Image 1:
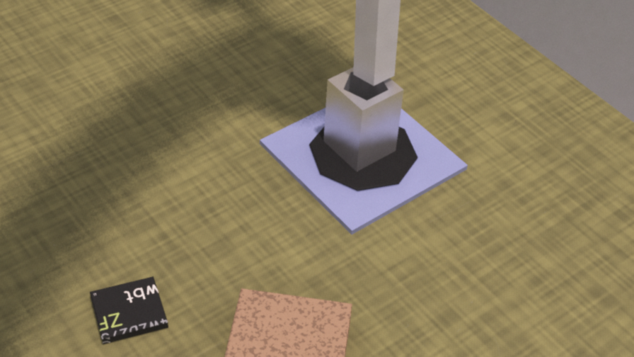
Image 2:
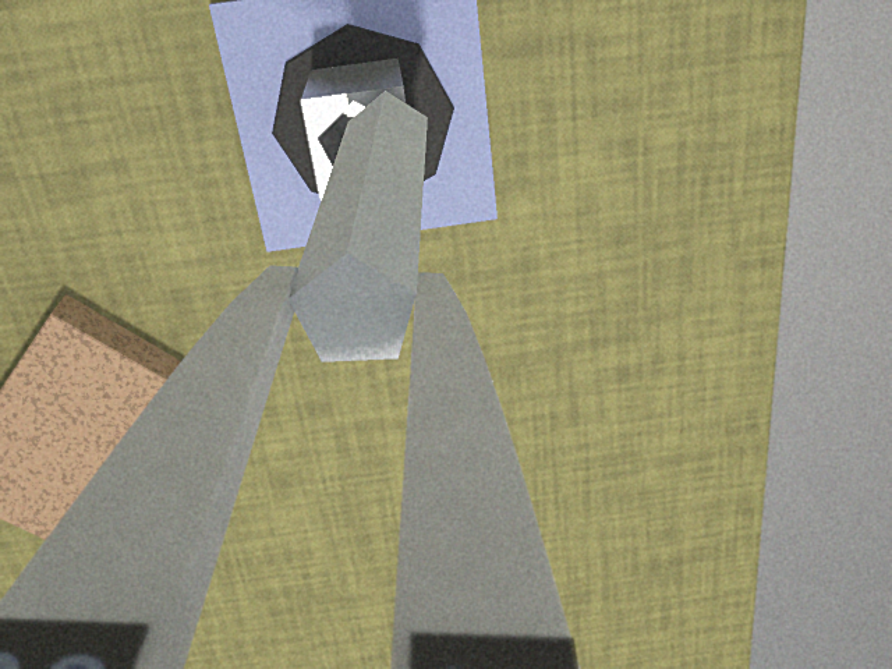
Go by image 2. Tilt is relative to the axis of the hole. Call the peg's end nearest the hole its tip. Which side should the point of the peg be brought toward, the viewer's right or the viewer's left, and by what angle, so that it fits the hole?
The viewer's left, 4.8°
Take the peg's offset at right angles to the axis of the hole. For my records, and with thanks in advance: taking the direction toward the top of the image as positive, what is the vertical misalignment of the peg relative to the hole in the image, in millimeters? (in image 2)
+5 mm
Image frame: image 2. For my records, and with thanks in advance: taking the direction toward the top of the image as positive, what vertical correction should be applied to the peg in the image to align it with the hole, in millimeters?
-5 mm
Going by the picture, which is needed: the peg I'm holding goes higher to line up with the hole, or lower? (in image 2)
lower
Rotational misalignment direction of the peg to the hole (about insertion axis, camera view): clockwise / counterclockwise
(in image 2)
clockwise
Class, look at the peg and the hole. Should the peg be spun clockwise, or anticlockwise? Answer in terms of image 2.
anticlockwise
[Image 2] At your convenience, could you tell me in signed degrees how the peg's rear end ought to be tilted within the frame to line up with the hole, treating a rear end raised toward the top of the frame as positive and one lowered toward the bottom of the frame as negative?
+3.3°
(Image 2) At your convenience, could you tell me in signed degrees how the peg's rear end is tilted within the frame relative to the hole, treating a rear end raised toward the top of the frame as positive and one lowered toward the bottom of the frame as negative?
-3.3°
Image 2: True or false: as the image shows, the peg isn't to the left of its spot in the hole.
True
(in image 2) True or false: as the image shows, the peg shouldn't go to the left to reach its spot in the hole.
False
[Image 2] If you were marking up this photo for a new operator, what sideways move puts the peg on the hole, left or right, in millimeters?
Left, 9 mm
